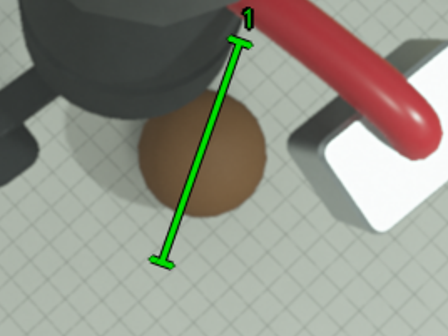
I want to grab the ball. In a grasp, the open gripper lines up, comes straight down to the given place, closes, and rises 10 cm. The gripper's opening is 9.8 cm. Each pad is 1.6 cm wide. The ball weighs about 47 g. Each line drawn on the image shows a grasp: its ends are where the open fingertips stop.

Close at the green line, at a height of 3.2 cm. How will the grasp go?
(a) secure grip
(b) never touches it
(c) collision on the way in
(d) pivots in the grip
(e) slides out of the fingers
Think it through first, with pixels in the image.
Open fingertips: (161, 262) and (239, 42)
Way in: clear.
The fingers overlap it by 2.1 cm from their tips.
Width at the pads: 5.1 cm
Once gripped, the pads press on it about 10° from head-on.
Weight: about 47 g
Center of mass: (201, 153), 0.1 cm horizontally from the middle of where it's gripped
The pads can hold that.
Answer: a
